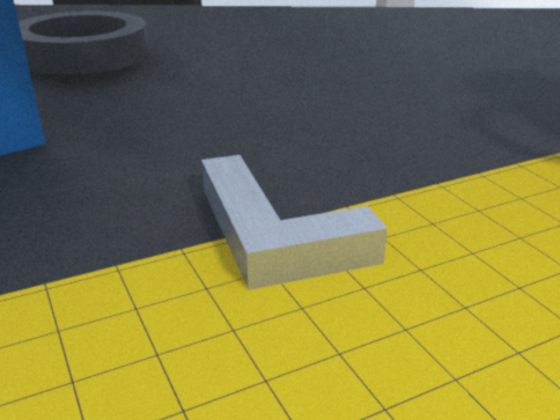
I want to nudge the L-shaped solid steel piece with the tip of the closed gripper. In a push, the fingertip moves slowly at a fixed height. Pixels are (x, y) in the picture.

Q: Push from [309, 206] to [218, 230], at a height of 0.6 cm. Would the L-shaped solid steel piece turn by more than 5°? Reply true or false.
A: true

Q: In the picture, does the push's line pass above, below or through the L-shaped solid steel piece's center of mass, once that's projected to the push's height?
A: Above it

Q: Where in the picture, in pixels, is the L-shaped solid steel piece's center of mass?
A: [270, 222]
